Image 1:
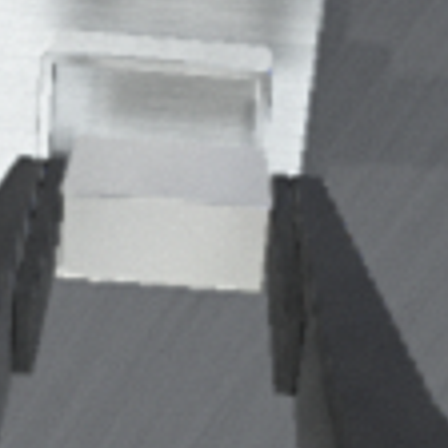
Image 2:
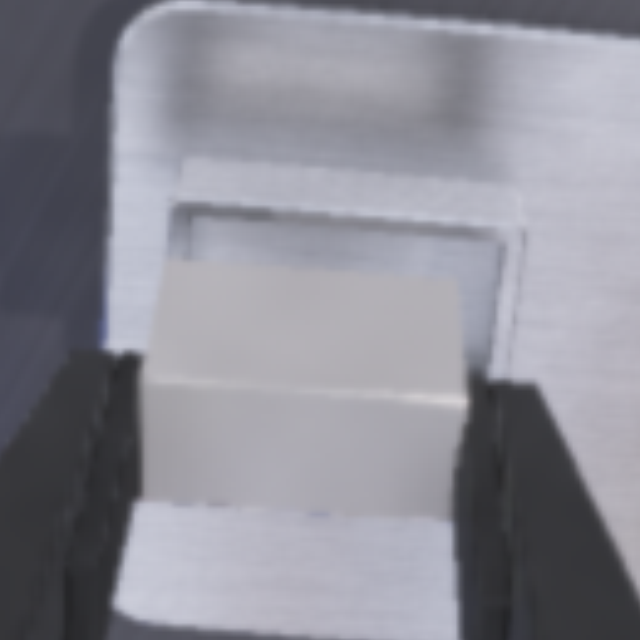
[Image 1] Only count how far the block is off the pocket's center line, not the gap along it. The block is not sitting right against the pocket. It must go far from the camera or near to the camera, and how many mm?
Near to the camera, by 3.1 mm.
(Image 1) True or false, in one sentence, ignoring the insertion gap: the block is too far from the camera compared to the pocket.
True, it is too far from the camera.
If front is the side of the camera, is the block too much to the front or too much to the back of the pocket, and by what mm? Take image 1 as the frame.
Too much to the back, 3.1 mm.
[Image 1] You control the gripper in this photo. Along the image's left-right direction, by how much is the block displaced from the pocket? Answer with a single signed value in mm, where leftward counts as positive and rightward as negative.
-2.8 mm
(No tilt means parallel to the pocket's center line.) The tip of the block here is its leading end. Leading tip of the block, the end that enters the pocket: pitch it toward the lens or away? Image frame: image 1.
Toward the lens
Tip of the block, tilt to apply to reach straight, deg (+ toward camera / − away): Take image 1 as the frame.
2.5°
